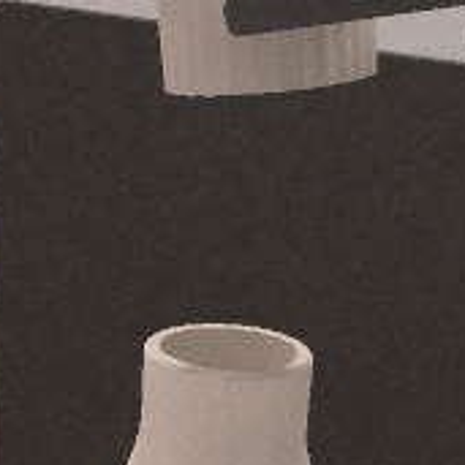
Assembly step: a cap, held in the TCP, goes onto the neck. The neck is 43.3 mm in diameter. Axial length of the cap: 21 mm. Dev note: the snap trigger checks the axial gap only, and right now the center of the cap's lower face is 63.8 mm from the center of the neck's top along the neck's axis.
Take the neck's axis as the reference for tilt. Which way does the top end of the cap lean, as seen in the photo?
Left
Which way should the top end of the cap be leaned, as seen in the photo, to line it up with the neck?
Right
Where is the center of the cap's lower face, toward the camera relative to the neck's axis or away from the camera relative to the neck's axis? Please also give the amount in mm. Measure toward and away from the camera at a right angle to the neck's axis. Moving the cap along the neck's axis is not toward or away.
Can't tell exactly from this view: probably between 7.0 mm toward and 3.0 mm away. A closer look or another angle would help.
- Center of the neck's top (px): (229, 348)
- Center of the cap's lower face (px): (270, 80)
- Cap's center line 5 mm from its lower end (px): (269, 56)
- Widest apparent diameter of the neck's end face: 162 px
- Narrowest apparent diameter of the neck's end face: 49 px
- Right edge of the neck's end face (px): (310, 354)
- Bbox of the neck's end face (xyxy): [147, 324, 309, 374]
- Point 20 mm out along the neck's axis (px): (234, 269)
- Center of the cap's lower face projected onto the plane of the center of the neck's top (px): (249, 350)
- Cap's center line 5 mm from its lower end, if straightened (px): (272, 56)
